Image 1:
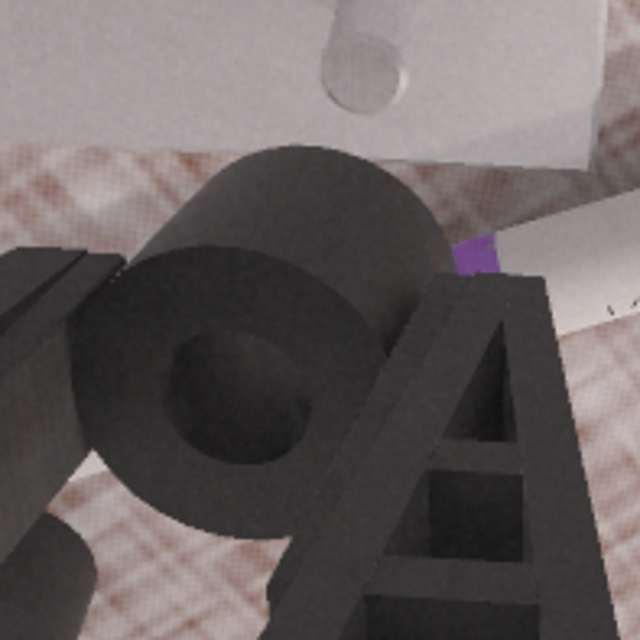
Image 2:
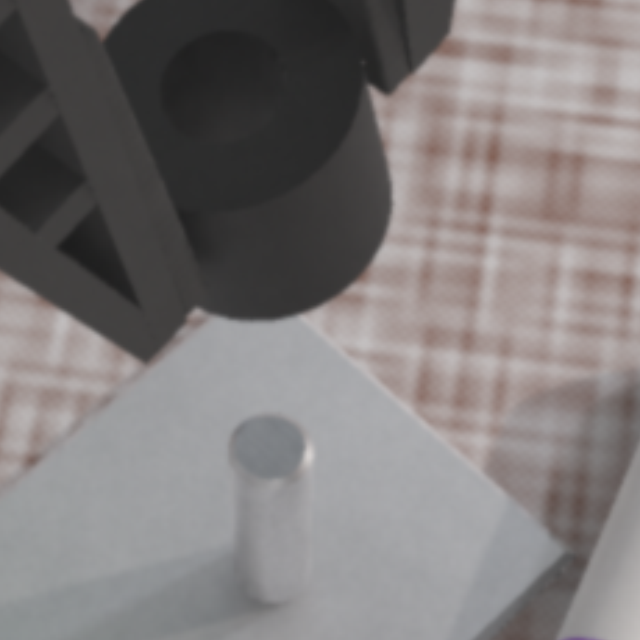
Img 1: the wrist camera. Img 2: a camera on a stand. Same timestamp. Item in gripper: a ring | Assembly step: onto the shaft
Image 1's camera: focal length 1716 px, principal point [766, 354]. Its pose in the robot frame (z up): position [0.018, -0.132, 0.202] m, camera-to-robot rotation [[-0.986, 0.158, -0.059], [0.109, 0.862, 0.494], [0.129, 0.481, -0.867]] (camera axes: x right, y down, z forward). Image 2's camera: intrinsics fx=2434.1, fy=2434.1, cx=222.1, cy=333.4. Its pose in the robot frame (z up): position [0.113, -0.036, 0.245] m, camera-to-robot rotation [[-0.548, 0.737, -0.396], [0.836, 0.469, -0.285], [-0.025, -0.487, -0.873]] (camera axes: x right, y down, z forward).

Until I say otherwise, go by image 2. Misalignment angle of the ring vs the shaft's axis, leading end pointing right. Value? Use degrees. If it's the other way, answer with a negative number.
9
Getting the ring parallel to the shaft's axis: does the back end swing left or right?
right
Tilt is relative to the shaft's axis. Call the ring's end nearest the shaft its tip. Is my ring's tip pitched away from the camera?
Yes.
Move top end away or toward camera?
away
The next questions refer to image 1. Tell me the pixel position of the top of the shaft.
[363, 77]
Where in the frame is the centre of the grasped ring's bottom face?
[318, 279]
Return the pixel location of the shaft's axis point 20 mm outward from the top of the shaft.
[342, 172]
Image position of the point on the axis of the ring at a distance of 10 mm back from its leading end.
[272, 346]
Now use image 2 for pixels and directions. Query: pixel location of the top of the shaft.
[270, 447]
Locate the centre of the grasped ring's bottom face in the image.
[265, 206]
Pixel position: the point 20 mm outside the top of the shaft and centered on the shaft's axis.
[268, 328]
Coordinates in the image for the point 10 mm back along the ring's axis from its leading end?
[240, 137]
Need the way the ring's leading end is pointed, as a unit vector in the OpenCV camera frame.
[0.18, 0.41, 0.90]
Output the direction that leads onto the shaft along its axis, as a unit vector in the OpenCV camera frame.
[0.02, 0.49, 0.87]
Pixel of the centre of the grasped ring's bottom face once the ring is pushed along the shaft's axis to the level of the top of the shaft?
[269, 447]
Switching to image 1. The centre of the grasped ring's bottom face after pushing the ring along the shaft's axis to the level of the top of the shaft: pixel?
[363, 76]
